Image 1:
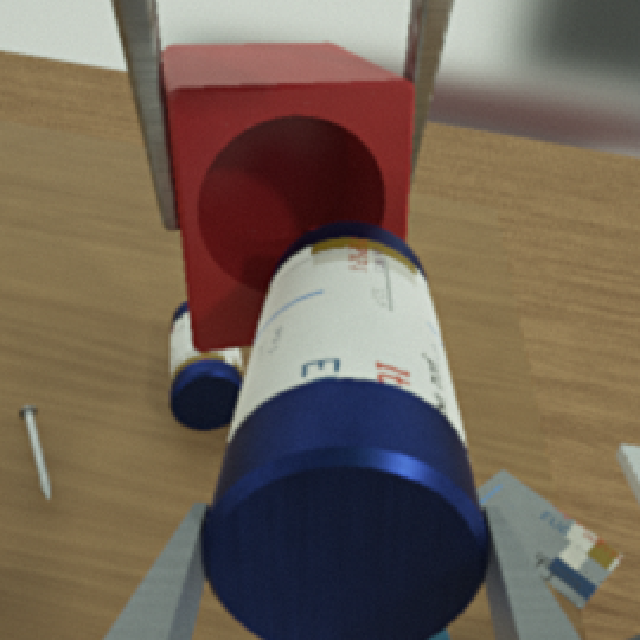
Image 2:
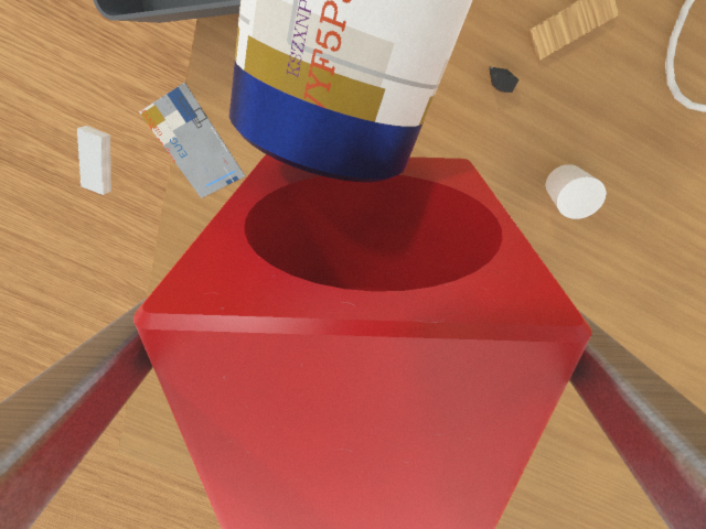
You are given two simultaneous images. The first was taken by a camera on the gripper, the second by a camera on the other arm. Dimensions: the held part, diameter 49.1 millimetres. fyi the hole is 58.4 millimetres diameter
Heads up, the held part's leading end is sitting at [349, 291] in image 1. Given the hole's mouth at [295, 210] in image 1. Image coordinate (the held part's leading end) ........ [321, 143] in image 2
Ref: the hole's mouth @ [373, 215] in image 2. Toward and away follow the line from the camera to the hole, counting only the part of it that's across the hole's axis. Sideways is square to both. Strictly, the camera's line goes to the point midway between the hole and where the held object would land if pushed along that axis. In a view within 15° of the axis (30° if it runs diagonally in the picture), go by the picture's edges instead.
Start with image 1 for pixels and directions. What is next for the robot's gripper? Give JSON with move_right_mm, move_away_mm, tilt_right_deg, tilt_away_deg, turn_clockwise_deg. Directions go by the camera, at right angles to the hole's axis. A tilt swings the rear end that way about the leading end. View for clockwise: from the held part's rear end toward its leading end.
{"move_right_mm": -2.0, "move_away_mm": -29.4, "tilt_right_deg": 14, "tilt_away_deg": 9, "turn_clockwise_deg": 0}
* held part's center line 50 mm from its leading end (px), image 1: [347, 387]
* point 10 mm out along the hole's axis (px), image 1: [302, 222]
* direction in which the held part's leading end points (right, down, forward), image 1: [0.00, -0.38, 0.92]
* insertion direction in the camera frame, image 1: [-0.28, -0.39, 0.87]
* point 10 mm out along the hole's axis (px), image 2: [374, 174]
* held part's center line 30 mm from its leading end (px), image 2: [351, 21]
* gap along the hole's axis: 9.4 mm
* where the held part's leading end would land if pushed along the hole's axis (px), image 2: [322, 175]
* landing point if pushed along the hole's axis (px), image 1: [341, 278]
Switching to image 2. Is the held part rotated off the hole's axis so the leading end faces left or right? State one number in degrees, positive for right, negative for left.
-16
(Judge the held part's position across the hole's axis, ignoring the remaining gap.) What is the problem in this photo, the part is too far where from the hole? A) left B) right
A
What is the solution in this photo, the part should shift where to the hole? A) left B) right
B
